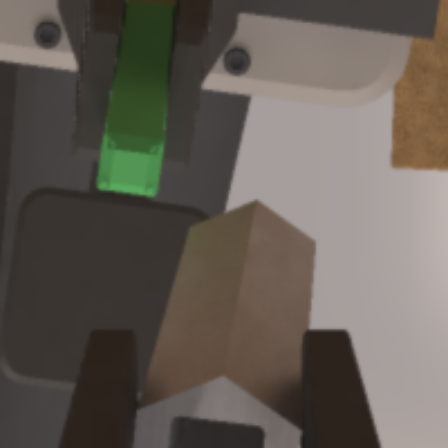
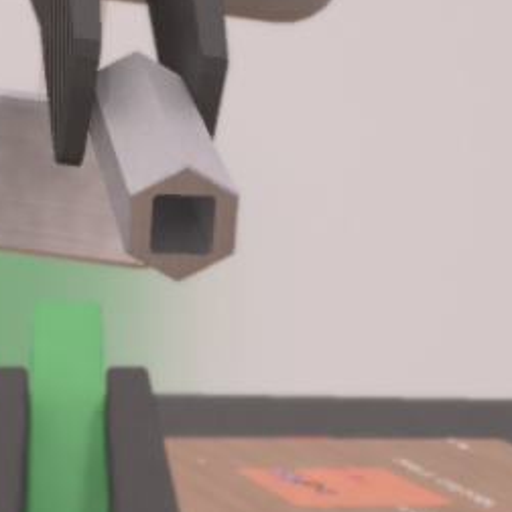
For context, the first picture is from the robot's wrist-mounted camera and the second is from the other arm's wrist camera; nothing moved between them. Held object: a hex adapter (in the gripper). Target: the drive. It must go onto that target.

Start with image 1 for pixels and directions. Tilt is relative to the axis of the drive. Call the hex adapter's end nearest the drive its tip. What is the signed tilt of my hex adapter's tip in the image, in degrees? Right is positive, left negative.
4°
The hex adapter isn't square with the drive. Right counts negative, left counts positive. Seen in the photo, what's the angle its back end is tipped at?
4°
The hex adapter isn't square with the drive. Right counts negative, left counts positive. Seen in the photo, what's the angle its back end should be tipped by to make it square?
-4°
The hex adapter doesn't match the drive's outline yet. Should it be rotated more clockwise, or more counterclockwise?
It should be rotated more clockwise.
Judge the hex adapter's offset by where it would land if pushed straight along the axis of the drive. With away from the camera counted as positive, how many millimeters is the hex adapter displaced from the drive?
1.0 mm
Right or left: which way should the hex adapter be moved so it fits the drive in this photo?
left
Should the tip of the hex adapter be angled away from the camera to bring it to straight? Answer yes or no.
no
